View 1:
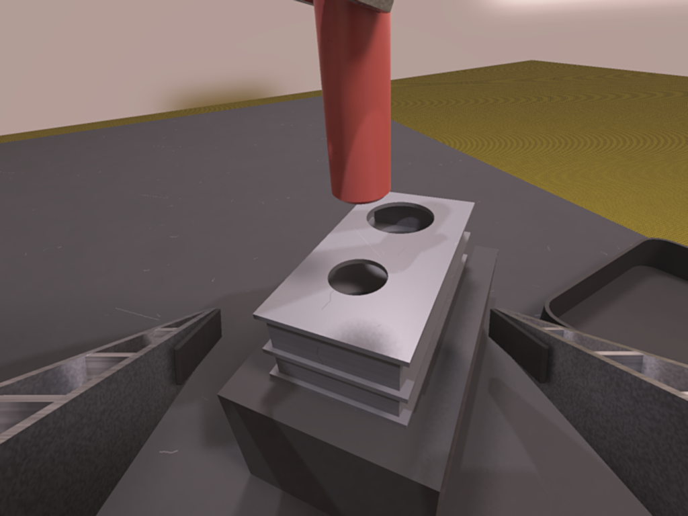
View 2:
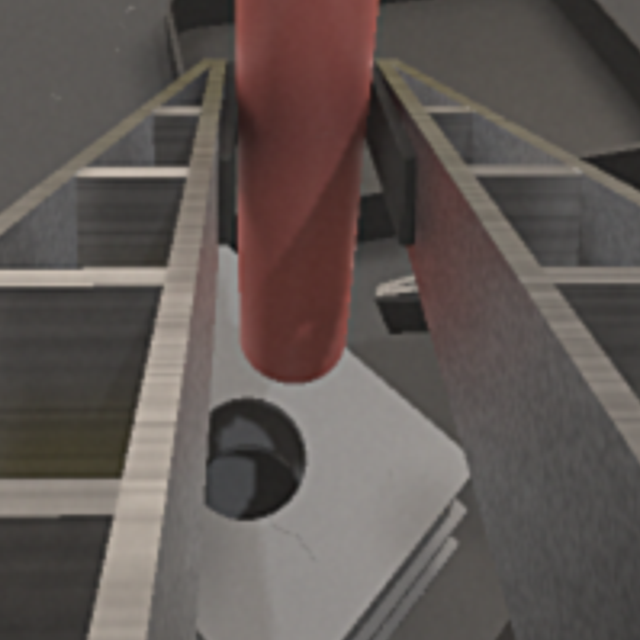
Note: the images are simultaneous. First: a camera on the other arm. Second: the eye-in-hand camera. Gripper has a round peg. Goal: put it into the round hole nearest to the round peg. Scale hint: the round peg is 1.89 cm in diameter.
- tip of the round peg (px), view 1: (361, 193)
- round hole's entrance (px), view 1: (357, 276)
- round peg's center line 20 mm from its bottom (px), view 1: (358, 130)
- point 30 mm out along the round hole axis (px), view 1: (353, 208)
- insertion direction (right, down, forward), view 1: [0.07, 0.83, 0.56]
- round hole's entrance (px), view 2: (246, 455)
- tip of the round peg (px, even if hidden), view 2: (292, 338)
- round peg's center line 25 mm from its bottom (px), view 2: (296, 246)
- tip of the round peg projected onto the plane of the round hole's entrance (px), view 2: (287, 455)
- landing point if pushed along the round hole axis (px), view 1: (365, 287)
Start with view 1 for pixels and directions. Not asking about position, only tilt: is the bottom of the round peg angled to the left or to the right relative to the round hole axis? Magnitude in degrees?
0 degrees
